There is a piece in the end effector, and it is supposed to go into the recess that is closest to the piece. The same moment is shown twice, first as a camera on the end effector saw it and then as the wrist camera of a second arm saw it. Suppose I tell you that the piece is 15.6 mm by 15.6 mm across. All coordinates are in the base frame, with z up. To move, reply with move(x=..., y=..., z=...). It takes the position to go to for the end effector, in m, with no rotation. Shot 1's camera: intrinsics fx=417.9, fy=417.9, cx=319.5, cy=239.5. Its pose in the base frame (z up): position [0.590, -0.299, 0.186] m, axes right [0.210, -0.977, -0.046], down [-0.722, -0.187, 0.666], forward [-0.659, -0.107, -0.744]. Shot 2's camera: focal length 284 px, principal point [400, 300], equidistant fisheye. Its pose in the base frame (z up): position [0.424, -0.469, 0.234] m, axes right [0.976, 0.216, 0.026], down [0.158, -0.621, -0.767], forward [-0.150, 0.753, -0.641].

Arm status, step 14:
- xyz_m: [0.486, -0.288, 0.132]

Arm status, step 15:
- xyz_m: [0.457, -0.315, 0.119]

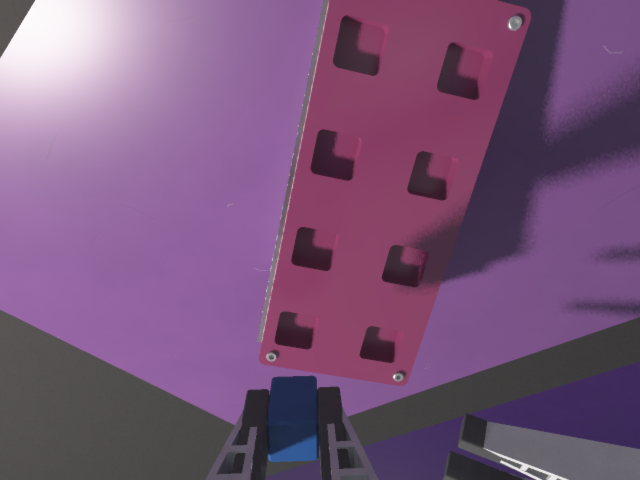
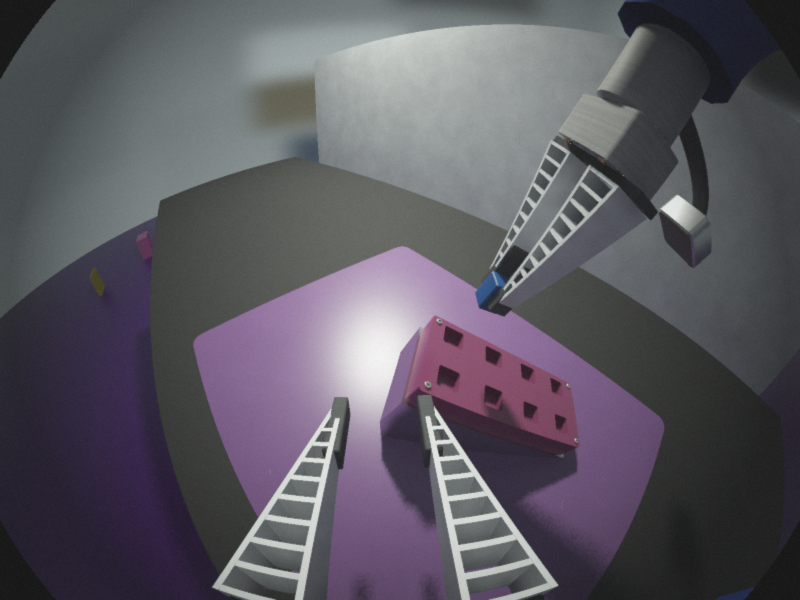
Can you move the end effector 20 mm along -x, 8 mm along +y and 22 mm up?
move(x=0.437, y=-0.307, z=0.141)
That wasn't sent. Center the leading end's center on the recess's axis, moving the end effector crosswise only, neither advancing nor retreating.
move(x=0.457, y=-0.315, z=0.119)
